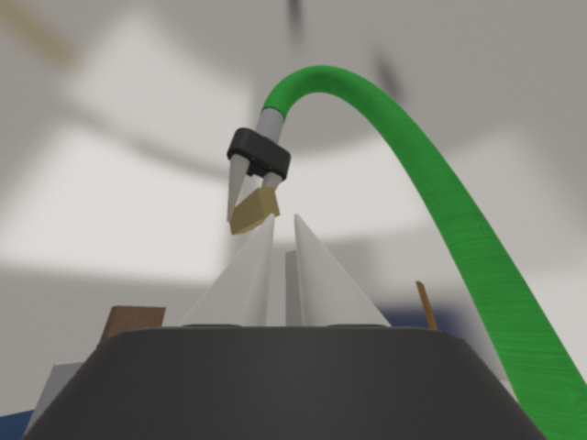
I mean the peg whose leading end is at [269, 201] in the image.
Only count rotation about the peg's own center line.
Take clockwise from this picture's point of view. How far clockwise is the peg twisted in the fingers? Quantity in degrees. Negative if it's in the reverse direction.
-28
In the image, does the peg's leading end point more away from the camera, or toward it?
toward
